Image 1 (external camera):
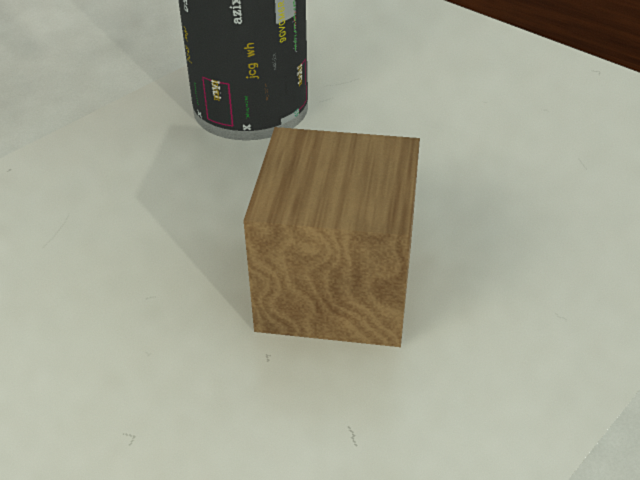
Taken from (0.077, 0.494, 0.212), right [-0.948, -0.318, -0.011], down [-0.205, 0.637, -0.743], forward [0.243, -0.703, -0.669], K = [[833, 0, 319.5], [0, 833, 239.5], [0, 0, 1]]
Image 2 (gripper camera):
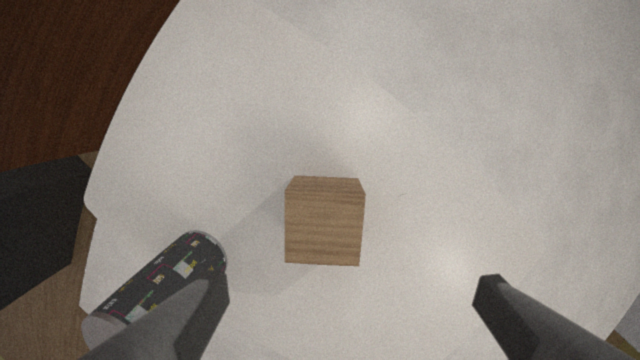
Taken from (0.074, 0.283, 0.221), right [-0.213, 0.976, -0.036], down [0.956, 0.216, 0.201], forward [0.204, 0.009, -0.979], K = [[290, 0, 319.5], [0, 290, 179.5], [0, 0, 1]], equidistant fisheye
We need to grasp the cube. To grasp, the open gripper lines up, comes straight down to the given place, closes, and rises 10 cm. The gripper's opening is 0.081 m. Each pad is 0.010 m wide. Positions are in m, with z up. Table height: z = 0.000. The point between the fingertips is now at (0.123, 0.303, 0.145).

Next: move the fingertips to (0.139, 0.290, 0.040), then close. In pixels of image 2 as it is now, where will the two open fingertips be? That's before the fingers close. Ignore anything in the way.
(258, 219) and (379, 223)

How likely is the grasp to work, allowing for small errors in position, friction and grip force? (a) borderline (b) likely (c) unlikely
b

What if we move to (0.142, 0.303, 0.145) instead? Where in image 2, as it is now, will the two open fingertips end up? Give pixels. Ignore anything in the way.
(225, 330) and (452, 334)

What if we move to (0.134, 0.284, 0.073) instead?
(237, 227) and (381, 233)
